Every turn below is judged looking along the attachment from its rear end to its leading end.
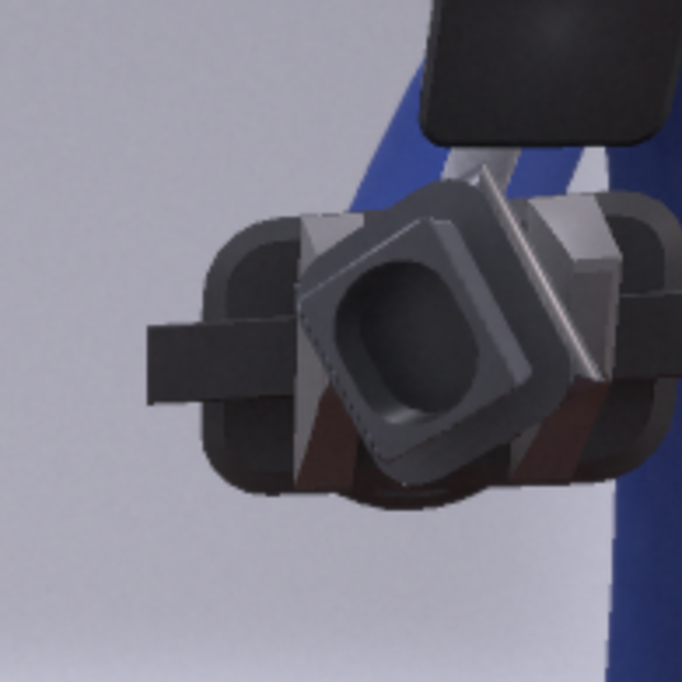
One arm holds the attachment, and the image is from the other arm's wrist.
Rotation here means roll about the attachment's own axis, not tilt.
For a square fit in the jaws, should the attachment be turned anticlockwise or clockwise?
Anticlockwise
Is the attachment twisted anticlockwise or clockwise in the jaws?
Clockwise
